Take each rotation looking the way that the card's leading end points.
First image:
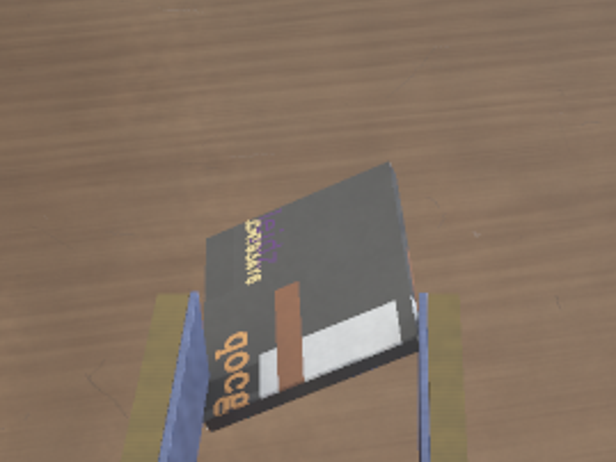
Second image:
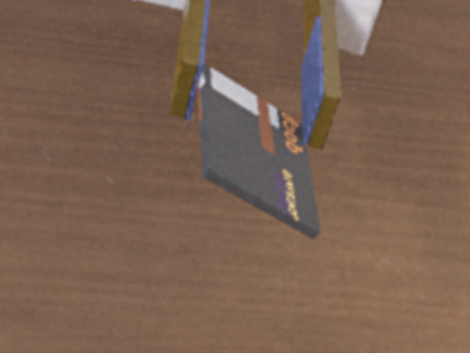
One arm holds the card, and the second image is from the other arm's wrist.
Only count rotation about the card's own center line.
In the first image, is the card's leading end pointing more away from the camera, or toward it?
Away
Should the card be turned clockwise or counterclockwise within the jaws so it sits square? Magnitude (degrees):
23° clockwise
